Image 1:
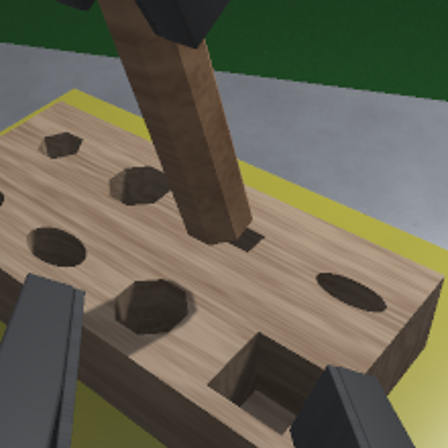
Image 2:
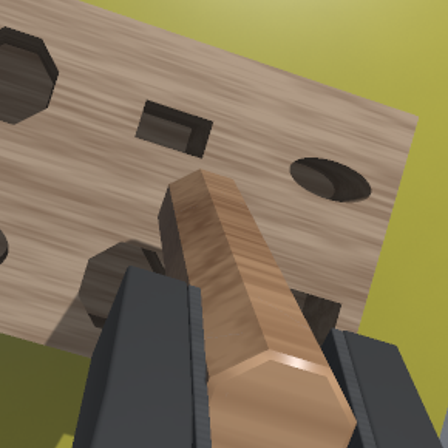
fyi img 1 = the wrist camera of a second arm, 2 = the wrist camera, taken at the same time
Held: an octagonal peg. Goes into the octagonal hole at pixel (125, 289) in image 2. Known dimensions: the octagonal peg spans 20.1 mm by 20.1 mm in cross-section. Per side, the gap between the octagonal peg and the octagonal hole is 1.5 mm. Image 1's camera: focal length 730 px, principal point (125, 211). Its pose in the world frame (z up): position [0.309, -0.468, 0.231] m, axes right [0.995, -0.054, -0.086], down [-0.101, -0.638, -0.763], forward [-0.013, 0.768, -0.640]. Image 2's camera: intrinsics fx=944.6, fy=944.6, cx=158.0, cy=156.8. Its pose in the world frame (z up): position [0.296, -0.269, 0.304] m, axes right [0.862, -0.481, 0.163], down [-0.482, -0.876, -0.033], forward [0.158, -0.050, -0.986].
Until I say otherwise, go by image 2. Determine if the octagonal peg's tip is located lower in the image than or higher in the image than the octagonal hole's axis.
Higher

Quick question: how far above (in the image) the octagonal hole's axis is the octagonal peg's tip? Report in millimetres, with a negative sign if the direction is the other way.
21

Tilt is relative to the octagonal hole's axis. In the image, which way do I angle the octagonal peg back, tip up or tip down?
Tip down

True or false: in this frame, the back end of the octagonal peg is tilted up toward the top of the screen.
False

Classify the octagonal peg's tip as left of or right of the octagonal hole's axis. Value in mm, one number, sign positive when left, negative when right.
-15

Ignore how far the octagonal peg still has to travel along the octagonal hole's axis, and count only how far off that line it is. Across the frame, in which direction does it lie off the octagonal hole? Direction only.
right

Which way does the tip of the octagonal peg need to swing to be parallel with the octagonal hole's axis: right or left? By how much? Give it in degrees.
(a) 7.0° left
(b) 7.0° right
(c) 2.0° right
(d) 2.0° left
a

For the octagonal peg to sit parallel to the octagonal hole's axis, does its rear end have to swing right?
Yes
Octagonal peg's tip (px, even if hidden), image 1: (219, 219)
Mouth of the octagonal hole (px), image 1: (150, 306)
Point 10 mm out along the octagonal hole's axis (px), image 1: (148, 284)
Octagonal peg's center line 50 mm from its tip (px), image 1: (180, 100)
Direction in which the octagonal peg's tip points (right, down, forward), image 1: [0.29, 0.62, 0.73]
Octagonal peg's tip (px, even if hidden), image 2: (202, 212)
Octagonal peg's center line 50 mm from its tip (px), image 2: (224, 280)
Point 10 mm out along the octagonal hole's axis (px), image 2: (130, 293)
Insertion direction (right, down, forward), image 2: [-0.16, 0.03, 0.99]
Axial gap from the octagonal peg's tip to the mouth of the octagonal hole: 25 mm
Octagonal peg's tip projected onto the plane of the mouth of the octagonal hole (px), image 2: (183, 209)
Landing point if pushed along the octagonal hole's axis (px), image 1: (219, 275)
